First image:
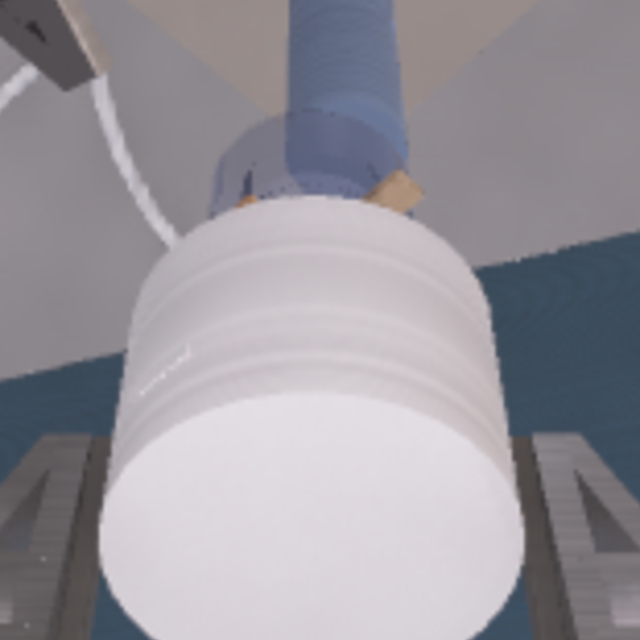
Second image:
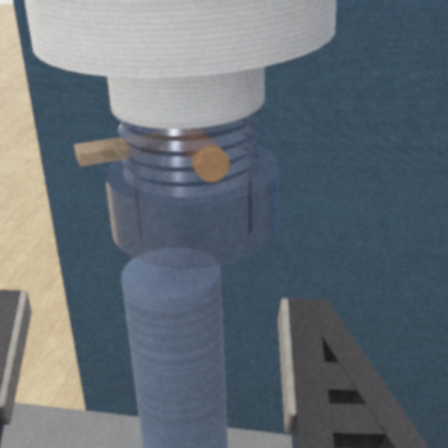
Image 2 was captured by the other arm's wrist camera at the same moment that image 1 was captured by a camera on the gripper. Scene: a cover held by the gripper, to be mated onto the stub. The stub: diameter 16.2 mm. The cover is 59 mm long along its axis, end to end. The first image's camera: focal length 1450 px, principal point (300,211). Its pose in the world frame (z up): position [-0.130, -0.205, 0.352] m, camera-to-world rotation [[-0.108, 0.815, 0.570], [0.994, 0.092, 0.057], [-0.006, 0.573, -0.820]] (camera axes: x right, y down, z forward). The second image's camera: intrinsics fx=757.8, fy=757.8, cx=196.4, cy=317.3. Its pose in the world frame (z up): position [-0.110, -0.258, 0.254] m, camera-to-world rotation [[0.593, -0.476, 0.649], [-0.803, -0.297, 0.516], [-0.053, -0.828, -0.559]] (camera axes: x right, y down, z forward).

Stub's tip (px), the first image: (346,153)
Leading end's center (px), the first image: (311,196)
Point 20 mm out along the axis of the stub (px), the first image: (349,244)
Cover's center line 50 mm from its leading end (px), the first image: (311,483)
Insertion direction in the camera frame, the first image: [0.01, -0.57, 0.82]
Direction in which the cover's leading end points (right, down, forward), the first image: [0.01, -0.57, 0.82]
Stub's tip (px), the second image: (171,271)
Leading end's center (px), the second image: (195,227)
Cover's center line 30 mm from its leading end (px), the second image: (183,25)
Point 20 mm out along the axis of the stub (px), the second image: (161,155)
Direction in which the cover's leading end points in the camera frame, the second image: [0.05, 0.83, 0.56]
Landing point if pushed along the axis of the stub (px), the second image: (198,275)
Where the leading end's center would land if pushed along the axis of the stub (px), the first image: (311,159)

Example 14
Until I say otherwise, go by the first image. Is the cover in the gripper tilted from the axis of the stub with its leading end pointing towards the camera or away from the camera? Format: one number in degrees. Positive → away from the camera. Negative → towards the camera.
0.0

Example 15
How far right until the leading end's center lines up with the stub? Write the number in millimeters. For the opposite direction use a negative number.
5

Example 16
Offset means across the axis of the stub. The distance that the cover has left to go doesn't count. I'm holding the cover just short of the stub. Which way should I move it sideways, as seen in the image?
Right.

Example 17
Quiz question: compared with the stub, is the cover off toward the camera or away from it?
Away from it

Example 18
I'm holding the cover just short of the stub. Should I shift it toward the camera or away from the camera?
I should shift it toward the camera.

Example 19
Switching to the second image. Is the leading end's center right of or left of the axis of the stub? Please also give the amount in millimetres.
Right, 4 mm

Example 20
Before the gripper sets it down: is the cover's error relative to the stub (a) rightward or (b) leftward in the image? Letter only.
a

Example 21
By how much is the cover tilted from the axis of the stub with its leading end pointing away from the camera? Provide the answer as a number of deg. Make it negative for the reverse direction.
0.0
